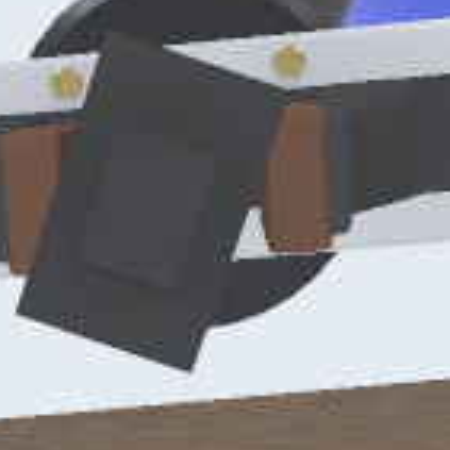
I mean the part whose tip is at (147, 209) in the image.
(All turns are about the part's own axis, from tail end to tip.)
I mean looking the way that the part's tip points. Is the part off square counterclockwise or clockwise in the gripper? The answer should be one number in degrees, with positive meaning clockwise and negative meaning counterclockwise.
-24
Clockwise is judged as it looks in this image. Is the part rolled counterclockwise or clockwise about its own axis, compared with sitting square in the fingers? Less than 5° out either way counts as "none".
clockwise
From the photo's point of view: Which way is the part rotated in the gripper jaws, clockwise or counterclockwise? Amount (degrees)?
clockwise, 24°
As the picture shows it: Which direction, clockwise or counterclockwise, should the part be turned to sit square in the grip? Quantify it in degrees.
counterclockwise, 24°
